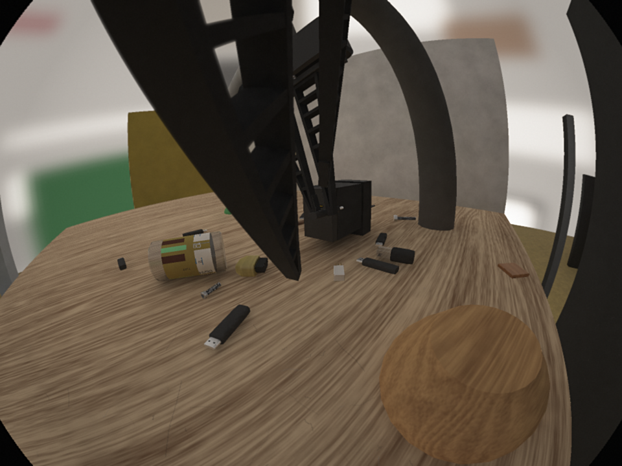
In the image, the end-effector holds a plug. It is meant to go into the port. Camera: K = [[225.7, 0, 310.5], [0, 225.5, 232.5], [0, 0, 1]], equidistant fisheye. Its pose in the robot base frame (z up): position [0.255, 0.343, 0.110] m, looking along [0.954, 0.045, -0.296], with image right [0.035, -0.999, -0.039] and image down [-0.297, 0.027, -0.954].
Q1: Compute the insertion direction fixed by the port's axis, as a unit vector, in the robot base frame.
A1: [0.81, -0.59, 0.00]

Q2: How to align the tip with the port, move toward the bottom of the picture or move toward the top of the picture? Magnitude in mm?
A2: Up, 8.0 mm

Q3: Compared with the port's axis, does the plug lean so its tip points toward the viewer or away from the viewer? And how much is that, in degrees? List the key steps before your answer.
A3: If it were straight, the plug would be seen about 33° from end-on
It's seen about 35° from end-on
Its tail end leans 35 - 33 = 2° away from the viewer, so its tip points toward the viewer
So: Toward, 2°

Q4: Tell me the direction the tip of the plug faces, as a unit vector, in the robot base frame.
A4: [0.78, -0.63, 0.00]

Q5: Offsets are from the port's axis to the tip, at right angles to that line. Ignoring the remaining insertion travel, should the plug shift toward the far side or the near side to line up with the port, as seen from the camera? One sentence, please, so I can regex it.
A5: It should shift toward the far side.

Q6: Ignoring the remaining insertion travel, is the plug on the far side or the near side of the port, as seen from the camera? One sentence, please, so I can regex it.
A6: It is on the near side.

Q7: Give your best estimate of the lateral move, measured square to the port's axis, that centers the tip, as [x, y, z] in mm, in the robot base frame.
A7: [18.0, 24.7, -2.0]

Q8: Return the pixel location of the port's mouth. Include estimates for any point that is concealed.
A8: [319, 206]

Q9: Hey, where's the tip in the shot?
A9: [340, 208]

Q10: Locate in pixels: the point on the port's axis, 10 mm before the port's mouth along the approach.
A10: [313, 207]

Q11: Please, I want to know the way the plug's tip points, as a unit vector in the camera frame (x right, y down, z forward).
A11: [0.65, -0.25, 0.72]

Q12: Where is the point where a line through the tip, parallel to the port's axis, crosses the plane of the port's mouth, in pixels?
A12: [344, 206]

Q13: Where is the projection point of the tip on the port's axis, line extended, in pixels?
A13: [314, 207]
